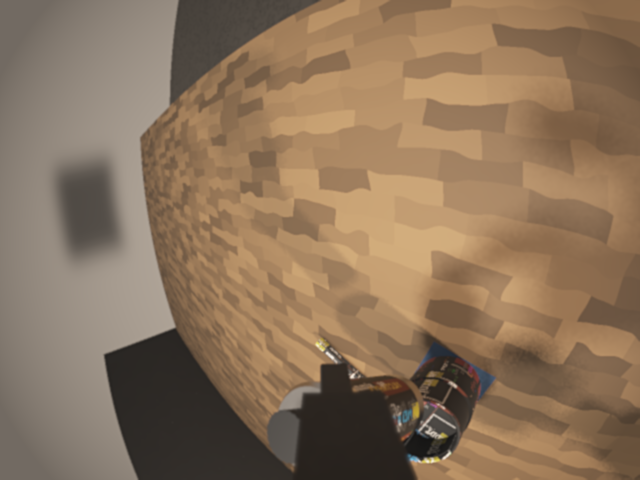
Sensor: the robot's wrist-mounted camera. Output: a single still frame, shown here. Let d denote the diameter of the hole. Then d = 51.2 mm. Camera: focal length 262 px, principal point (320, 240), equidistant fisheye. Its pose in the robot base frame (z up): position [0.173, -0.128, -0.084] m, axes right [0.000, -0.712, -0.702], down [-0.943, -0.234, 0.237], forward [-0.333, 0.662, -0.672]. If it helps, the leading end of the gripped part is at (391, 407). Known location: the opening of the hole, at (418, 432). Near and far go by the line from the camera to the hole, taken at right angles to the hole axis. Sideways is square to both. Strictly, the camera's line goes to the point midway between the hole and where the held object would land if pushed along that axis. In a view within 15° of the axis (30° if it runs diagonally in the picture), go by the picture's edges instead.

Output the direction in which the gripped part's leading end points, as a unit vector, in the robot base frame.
[-0.56, -0.11, -0.82]
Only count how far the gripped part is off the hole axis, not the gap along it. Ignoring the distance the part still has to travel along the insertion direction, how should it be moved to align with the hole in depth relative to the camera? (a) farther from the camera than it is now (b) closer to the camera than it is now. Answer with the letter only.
a
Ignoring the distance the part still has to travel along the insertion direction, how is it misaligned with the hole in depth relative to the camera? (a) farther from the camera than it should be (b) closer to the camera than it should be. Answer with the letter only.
b
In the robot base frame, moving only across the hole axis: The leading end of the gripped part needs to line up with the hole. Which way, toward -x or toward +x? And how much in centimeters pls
-x, 2.12 cm
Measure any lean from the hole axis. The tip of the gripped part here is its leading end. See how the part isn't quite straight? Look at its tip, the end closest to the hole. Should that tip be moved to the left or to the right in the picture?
Left
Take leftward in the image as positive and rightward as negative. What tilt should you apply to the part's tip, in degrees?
11°
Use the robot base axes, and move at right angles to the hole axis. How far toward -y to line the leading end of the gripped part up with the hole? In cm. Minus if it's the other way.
2.14
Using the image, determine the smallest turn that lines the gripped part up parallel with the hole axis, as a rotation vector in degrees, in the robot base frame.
[8, -19, -3]
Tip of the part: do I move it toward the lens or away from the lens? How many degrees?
Toward the lens, 18°
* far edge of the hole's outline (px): (400, 452)
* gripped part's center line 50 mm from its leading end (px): (341, 424)
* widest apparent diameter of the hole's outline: 73 px
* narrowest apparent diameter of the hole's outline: 56 px
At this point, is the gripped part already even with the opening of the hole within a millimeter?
no
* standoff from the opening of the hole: 1.44 cm
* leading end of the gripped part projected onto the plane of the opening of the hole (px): (401, 396)
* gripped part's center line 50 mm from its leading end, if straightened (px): (341, 456)
